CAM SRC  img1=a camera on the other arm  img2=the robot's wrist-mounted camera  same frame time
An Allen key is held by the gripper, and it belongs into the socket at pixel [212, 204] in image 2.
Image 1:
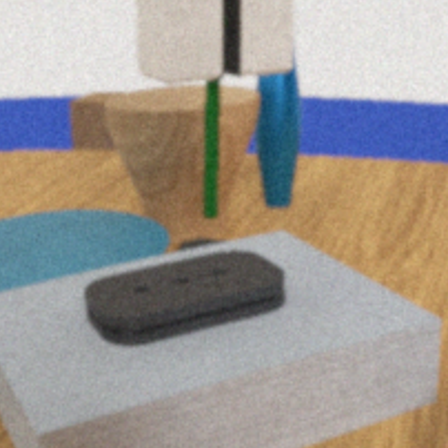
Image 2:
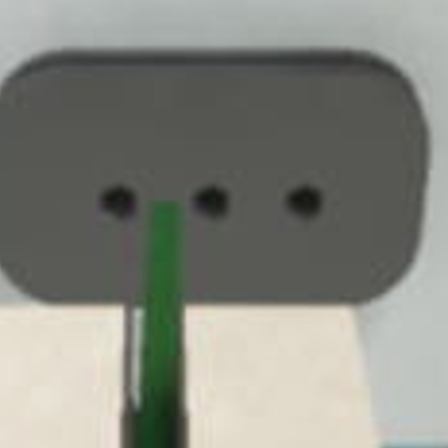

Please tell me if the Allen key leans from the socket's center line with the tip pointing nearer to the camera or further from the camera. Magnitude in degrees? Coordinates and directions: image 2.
Further, 3°
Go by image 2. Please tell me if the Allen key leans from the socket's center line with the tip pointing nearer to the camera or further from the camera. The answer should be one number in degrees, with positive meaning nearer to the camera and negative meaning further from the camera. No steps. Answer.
-3
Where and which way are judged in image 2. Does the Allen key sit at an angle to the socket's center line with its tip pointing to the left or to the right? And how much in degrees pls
Right, 1°
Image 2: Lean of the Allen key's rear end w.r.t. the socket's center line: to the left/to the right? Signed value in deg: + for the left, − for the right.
1
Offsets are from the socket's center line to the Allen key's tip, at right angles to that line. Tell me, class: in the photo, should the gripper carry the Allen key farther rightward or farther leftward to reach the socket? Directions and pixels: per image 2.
It should carry it farther rightward.
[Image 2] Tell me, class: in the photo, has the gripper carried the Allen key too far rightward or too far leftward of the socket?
It has carried it too far leftward.
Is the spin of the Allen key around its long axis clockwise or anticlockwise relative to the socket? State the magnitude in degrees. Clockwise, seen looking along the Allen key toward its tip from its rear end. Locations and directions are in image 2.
Can't tell exactly from this view: somewhere between 27° clockwise and 5° anticlockwise. I'd look again from closer, or from another side.
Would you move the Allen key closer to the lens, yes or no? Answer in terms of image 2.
No
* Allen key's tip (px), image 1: [210, 217]
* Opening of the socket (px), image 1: [181, 279]
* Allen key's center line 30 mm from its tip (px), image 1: [212, 97]
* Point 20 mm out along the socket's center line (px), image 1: [176, 206]
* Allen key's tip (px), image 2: [164, 214]
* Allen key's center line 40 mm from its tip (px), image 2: [155, 422]
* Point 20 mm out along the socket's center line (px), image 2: [217, 291]
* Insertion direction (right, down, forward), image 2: [0.00, -0.57, 0.82]
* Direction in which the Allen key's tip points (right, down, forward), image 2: [0.02, -0.53, 0.85]
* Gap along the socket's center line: 18.2 mm
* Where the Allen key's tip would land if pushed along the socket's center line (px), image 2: [163, 138]
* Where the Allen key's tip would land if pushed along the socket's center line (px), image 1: [214, 285]
